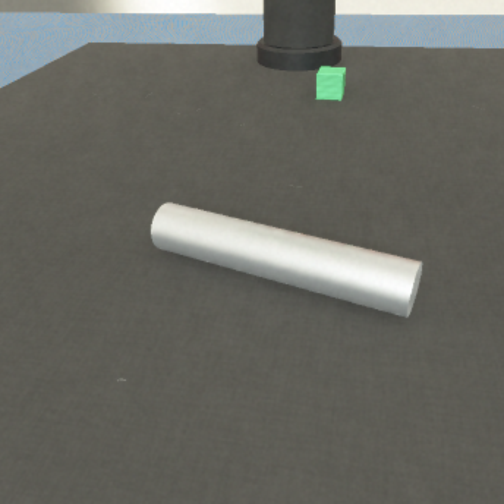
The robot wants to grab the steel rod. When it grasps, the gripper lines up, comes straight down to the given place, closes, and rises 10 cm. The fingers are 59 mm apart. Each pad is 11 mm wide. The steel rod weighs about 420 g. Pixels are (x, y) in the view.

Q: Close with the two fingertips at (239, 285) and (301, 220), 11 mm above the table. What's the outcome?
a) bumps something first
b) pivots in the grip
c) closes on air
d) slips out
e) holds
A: e
